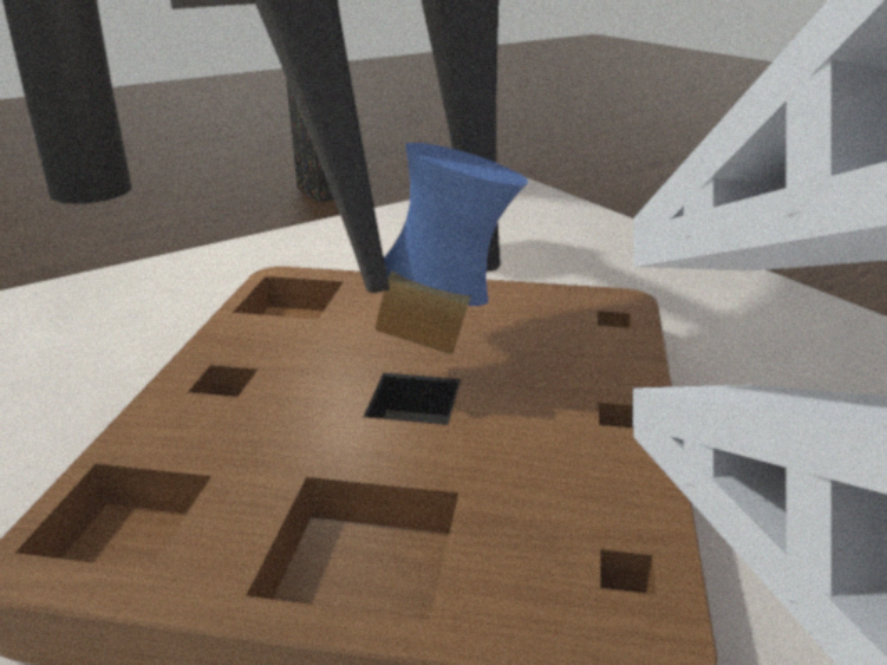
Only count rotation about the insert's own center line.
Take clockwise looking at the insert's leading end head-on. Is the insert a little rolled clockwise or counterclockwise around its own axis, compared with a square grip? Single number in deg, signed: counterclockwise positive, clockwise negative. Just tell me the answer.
30

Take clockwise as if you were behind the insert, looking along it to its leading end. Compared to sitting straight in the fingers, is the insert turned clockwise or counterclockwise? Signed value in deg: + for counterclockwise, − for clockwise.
-30
